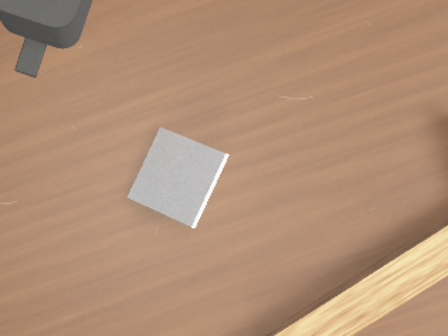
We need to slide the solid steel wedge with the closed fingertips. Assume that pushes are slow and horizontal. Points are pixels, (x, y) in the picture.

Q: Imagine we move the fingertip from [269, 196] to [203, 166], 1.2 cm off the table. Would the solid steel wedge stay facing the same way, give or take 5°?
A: No
